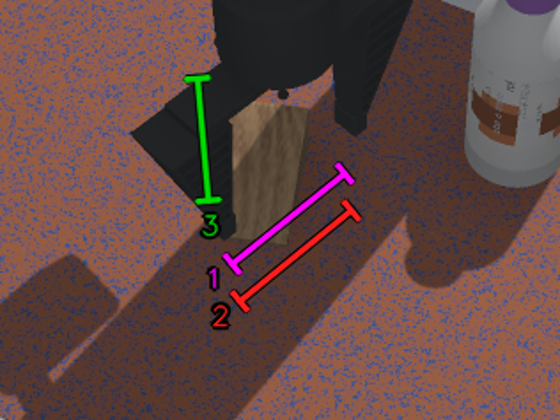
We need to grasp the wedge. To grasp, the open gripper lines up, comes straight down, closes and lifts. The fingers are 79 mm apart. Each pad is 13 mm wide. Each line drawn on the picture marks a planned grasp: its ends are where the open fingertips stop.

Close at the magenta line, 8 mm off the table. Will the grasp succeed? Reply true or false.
false
